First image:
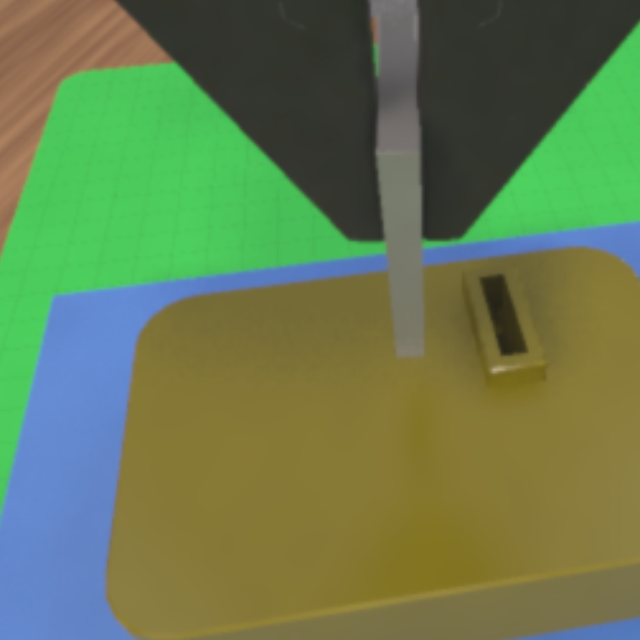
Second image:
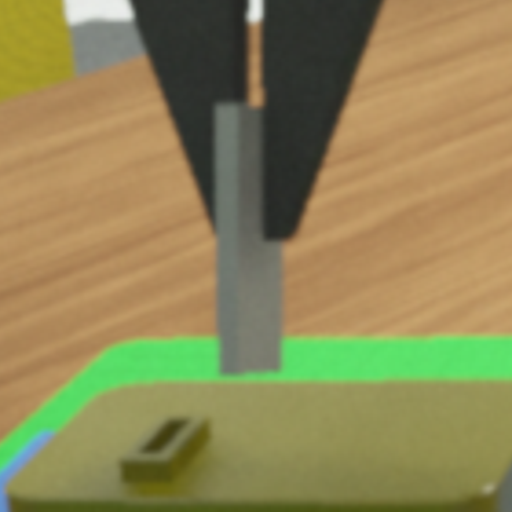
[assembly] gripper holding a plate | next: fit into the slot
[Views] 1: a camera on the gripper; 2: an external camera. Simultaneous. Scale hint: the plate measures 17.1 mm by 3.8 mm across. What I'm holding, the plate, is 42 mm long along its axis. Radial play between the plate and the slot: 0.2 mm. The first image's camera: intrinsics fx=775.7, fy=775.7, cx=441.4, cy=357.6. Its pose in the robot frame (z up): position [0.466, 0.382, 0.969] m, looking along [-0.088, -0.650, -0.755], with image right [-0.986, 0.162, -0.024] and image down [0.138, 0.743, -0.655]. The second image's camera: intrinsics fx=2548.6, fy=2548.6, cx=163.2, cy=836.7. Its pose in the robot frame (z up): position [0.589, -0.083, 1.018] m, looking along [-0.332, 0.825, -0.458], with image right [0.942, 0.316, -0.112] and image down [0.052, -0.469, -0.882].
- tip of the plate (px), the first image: [410, 302]
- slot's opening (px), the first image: [502, 313]
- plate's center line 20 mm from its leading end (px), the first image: [405, 220]
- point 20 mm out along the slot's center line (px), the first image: [507, 210]
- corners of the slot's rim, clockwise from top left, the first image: [478, 277], [503, 274], [528, 352], [501, 356]
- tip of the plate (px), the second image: [250, 374]
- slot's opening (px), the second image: [164, 436]
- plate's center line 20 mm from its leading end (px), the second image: [250, 249]
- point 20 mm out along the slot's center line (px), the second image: [150, 319]
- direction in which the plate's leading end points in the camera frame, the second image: [0.01, 0.98, 0.21]
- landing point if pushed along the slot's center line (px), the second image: [255, 427]
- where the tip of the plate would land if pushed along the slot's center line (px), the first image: [413, 345]
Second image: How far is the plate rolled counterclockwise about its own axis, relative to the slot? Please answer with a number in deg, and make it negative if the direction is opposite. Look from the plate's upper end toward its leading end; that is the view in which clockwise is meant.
-8
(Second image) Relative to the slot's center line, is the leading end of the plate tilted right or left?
left
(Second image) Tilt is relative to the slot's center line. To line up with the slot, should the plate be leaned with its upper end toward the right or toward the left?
Its upper end should be leaned toward the left.
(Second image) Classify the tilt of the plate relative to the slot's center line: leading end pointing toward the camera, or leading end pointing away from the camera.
toward
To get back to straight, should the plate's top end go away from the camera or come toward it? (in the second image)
Toward
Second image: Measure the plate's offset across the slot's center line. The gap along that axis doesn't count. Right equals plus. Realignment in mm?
-15.2 mm
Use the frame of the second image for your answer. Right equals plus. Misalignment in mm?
15.2 mm
